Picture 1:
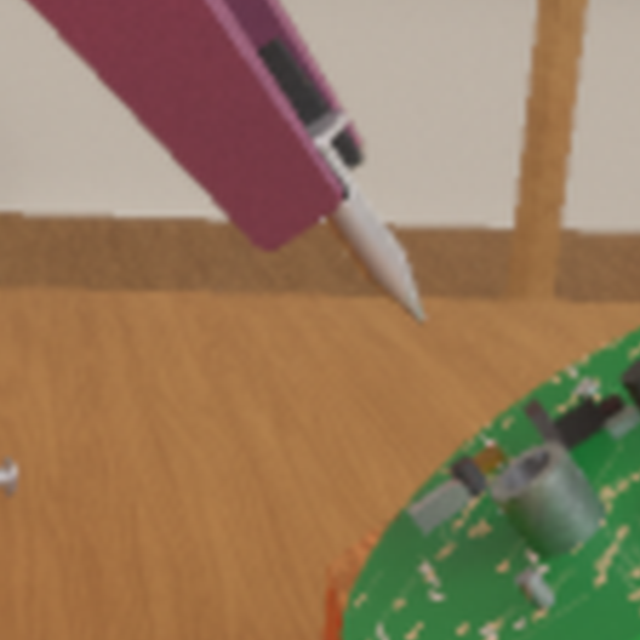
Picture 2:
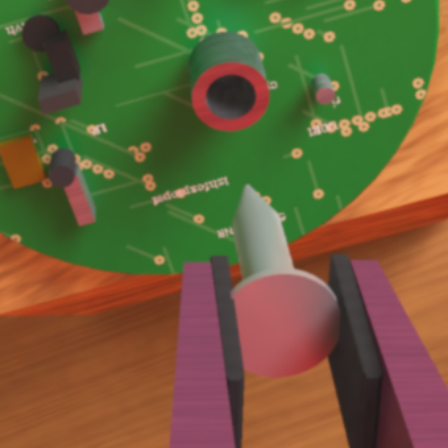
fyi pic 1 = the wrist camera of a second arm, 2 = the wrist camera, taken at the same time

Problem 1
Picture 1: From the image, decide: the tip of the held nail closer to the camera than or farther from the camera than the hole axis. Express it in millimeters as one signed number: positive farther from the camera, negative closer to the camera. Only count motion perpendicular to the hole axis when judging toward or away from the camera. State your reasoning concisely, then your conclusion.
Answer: Picture 1: tip at (421, 320), hole at (526, 470)
Picture 2: tip at (247, 187), hole at (230, 97)
Let g be the gap along the axis, d the offset away from picture 1's camera, and s the offset to the right in picture 1
s ≈ 0.6 mm
In picture 1 it looks 23.2 mm out along the axis: 0.92 g + 0.39 d = 23.2
In picture 2 it looks 0.0 mm across the axis (right is positive): -0.99 d - 0.14 s = 0.0
Solving: g = 25.3 mm, d = -0.1 mm
=> -0.1

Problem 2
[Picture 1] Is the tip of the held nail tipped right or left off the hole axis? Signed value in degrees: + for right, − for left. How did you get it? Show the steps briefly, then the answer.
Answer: Tip at (421, 320)
10 mm back along its center line: (379, 258)
If it were straight, that would be at (376, 259)
The difference has a component of 2.7 px right
At about 7.97 px/mm, that's 2.7 / 7.97 = 0.3 mm
Its rear end leans asin(0.3 / 10) = 2° that way, so its tip points left
=> -2

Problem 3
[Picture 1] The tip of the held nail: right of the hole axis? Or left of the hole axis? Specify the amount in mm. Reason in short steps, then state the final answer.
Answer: Tip at (421, 320), hole at (526, 470)
Gap along the axis ≈ 25.2 mm
Pushed straight in, it lands at (530, 468)
Its miss has a component of 4.7 px right
Scale that way ≈ 7.62 px/mm
Offset = 4.7 / 7.62 = 0.6 mm
=> Right, 0.6 mm

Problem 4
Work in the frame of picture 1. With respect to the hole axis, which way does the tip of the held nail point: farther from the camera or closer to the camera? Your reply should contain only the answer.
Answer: Farther
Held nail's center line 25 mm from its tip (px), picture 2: (276, 307)
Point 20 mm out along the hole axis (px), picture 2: (244, 169)
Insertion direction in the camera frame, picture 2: [-0.02, -0.37, 0.93]
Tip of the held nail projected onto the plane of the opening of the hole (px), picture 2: (230, 93)
